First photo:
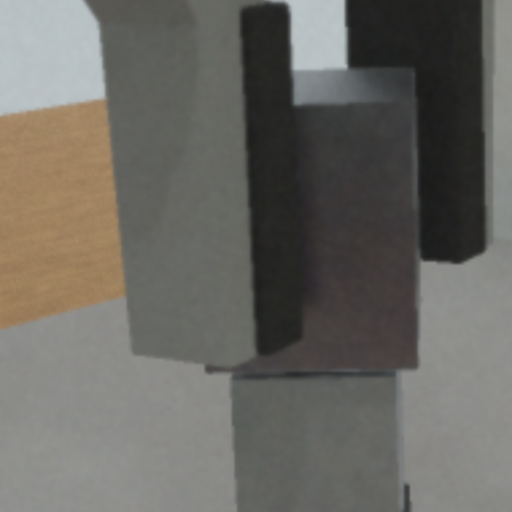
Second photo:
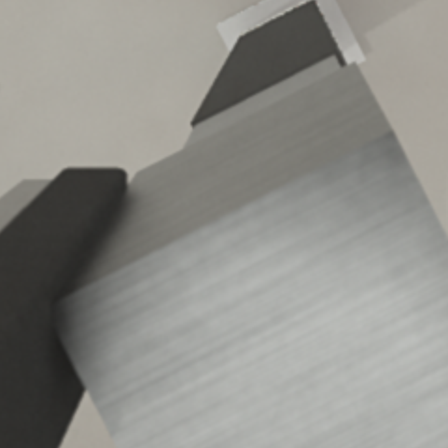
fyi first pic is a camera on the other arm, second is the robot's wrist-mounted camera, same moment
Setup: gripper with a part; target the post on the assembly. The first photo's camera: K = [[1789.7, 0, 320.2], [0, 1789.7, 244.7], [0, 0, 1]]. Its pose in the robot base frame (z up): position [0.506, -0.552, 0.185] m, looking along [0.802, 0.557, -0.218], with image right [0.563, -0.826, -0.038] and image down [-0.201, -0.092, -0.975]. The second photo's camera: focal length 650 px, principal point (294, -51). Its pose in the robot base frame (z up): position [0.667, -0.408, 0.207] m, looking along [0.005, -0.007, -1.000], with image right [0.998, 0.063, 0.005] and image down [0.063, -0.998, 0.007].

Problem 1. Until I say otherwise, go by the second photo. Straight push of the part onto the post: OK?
Yes. It's lined up and straight, so guide it straight on.
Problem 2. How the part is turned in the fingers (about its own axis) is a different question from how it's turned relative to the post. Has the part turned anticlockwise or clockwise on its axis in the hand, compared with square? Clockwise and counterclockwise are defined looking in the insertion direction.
Anticlockwise
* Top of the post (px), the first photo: (319, 347)
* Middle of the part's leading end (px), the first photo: (319, 336)
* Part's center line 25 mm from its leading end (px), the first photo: (311, 120)
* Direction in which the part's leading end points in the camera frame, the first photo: [0.04, 0.98, 0.22]
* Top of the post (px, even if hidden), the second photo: (291, 195)
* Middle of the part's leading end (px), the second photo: (289, 201)
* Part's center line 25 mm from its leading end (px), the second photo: (289, 325)
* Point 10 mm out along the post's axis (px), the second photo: (291, 232)
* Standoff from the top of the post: 1.4 mm
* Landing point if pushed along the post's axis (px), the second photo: (289, 197)
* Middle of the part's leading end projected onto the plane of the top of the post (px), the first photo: (320, 348)
